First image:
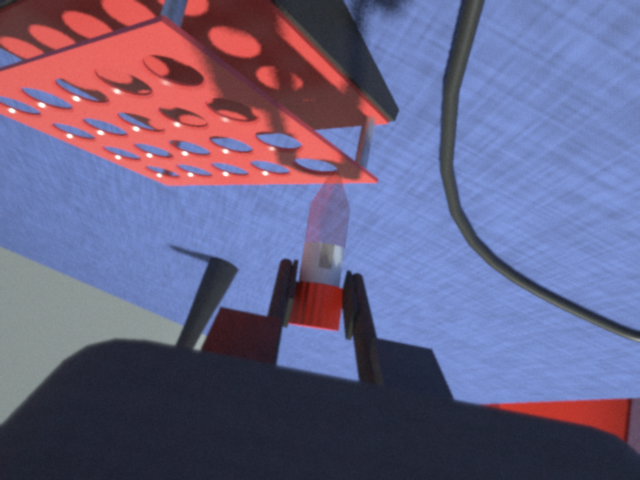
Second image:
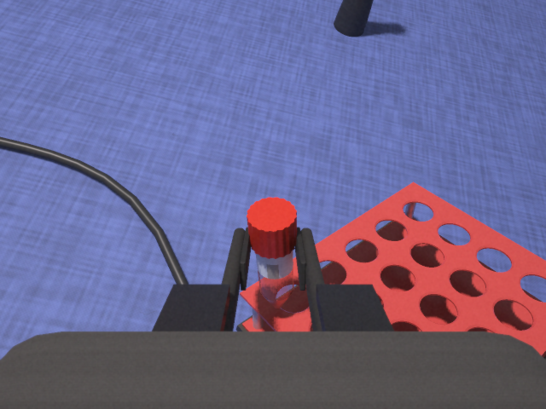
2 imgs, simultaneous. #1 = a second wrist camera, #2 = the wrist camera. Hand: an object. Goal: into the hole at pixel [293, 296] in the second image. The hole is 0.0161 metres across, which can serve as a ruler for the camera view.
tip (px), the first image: (335, 173)
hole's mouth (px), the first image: (315, 167)
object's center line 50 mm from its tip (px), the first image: (314, 313)
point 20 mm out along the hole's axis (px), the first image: (304, 219)
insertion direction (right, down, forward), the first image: [0.19, -0.97, 0.18]
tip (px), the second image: (277, 305)
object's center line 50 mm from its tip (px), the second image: (272, 222)
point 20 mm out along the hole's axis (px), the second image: (295, 267)
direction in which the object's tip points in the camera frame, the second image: [0.05, 0.74, 0.67]
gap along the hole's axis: 2.9 mm
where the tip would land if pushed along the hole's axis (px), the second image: (277, 309)
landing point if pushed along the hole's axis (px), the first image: (336, 166)

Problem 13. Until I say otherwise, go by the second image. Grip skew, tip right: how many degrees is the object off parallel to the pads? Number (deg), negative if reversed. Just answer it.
+3

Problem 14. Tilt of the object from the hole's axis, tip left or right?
right

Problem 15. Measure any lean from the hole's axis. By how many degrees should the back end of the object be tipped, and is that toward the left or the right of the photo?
3°, toward the right.

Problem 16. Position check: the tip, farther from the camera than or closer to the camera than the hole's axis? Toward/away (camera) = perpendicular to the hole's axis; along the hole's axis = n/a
closer

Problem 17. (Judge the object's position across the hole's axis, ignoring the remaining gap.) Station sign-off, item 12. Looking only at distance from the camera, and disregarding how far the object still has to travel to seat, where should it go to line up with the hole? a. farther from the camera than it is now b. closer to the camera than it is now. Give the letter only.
a
